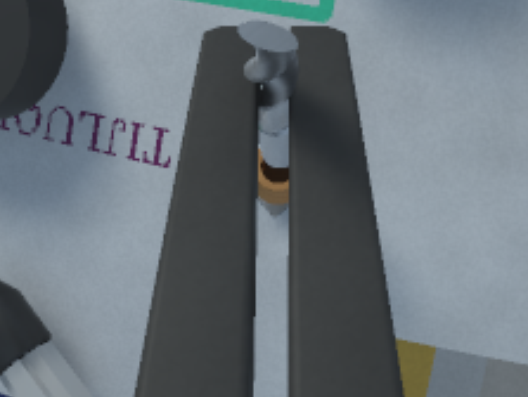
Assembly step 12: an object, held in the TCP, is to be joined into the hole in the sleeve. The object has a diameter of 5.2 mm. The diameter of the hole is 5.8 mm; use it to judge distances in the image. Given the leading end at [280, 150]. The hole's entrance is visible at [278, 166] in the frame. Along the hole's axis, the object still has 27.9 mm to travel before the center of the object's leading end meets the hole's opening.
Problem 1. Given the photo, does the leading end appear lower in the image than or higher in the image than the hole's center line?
lower

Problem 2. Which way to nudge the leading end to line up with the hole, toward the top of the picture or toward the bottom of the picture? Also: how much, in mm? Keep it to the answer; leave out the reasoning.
1.6 mm up

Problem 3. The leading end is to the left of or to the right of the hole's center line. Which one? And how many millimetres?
0.0 mm

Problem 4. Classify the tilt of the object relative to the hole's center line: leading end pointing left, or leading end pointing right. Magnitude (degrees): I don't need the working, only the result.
1° right
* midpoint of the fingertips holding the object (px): [274, 37]
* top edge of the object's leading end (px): [280, 135]
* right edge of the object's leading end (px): [295, 150]
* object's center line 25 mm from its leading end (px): [276, 116]
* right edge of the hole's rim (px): [295, 166]
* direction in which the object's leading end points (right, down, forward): [0.01, 0.30, 0.96]
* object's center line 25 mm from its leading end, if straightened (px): [282, 118]
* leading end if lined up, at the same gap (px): [279, 139]
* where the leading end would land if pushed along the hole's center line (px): [278, 175]
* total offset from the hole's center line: 1.6 mm
